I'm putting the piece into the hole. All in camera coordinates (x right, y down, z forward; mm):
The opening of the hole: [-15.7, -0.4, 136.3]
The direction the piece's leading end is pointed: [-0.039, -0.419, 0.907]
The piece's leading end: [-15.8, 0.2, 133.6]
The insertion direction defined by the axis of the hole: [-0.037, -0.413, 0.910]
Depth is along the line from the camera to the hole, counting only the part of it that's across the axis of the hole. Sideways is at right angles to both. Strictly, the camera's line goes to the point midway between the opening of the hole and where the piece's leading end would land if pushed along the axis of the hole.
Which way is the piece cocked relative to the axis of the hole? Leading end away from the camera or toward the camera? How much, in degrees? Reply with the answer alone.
0 deg
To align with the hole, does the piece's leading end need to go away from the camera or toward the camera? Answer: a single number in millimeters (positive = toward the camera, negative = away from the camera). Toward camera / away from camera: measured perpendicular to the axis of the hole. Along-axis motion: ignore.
0
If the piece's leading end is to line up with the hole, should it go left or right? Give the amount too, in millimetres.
0 mm
